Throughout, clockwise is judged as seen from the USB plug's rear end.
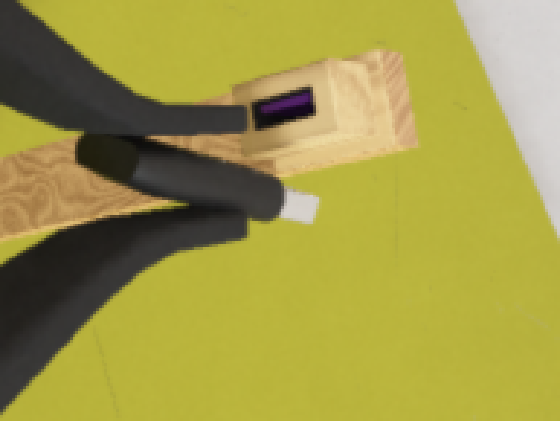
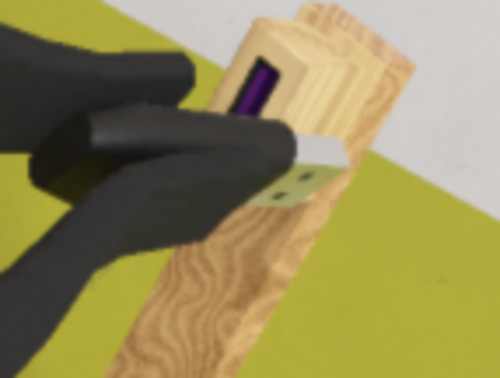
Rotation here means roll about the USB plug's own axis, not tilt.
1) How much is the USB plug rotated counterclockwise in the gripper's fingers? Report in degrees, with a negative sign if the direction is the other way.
-12
